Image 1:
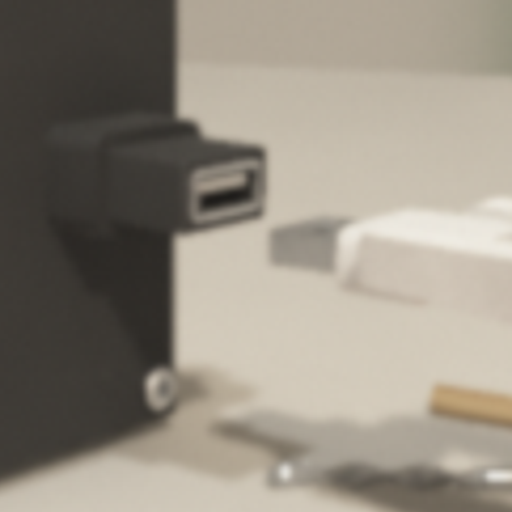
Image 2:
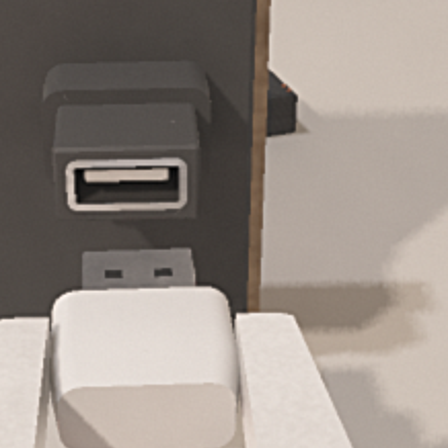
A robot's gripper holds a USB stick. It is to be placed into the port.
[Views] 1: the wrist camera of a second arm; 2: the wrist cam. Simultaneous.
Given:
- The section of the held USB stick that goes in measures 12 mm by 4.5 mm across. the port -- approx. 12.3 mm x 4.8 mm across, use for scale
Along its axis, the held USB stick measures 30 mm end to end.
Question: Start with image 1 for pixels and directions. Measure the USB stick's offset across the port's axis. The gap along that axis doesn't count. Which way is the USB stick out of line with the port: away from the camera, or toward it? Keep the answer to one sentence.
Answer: It is out of line away from the camera.
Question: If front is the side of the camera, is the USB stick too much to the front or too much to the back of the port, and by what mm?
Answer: Too much to the back, 2.2 mm.
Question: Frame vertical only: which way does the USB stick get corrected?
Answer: Toward the top
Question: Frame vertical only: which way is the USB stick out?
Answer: Toward the bottom
